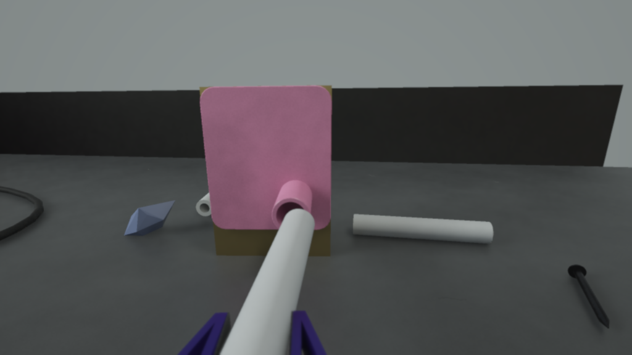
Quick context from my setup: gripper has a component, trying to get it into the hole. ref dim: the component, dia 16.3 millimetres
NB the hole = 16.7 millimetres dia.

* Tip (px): (299, 223)
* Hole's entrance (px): (290, 215)
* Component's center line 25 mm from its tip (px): (291, 246)
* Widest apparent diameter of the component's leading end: 31 px
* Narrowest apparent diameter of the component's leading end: 28 px
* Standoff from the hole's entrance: 13 mm
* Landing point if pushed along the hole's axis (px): (300, 214)
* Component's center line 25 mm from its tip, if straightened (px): (295, 246)
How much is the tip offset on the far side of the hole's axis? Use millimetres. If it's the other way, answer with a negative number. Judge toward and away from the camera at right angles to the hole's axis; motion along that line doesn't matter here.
-2
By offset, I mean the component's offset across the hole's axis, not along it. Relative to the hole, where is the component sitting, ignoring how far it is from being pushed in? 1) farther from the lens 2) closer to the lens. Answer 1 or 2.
2
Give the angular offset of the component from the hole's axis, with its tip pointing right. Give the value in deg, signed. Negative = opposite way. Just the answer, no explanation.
+4
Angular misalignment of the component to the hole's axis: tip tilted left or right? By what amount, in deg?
4° right
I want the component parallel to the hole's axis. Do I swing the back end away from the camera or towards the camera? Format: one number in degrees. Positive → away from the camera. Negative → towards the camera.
-1
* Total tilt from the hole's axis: 4°
